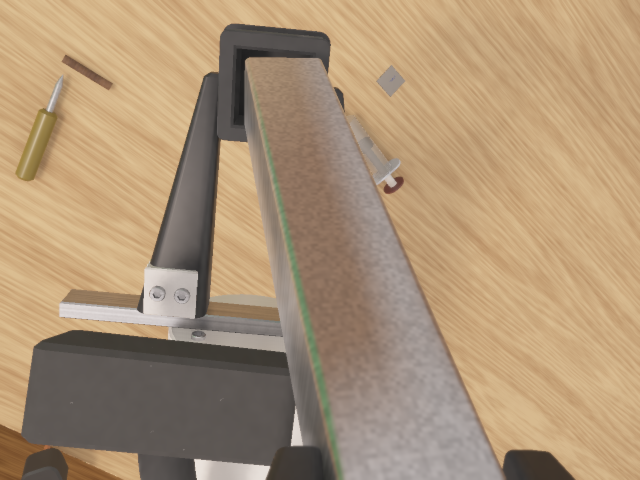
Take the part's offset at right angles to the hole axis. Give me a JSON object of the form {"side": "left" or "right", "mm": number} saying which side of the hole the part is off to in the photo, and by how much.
{"side": "right", "mm": 3.0}
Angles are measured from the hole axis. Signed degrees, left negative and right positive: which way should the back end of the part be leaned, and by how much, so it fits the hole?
-8°
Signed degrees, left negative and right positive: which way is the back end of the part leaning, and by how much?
+8°
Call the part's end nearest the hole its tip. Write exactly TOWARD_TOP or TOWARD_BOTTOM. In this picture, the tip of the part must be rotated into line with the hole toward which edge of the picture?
TOWARD_BOTTOM
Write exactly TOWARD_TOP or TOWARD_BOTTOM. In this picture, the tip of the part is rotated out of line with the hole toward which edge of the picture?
TOWARD_TOP
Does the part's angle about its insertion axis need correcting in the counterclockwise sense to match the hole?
No.
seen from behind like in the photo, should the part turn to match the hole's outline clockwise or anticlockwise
clockwise
